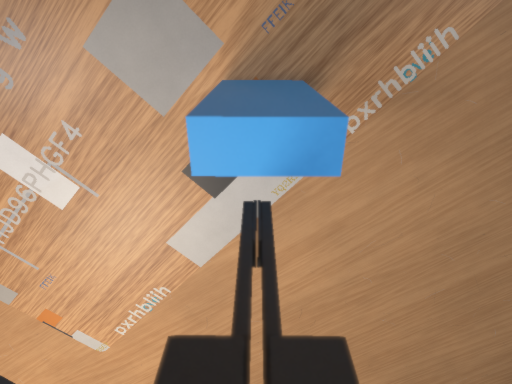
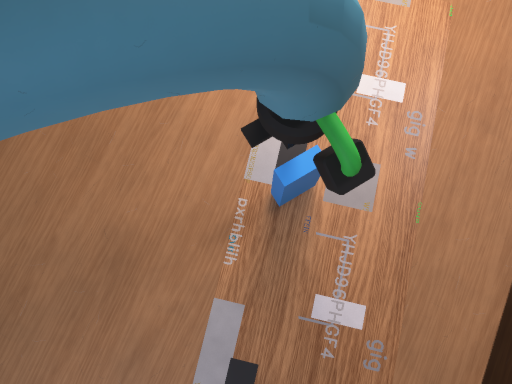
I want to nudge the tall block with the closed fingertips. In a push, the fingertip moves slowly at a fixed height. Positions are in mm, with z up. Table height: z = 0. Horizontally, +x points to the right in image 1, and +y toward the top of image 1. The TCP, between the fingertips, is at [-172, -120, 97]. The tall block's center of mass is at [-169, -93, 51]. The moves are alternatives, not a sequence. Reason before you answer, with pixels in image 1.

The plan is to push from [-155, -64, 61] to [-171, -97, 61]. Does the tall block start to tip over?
Center of mass: [263, 113]
Path: [301, 43] to [260, 126]
The push is 61 mm up, and the edge of the base is 11 mm past the center of mass.
Tipping takes table friction over about 0.2, and most tables have more.
Answer: Yes.

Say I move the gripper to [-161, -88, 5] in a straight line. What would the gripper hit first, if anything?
Path of the gripper's tip: [257, 212] to [276, 89]
Height above the table: 97 mm to 5 mm
After 37 mm, a finger hits the tall block at [276, 140].
Answer: The tall block
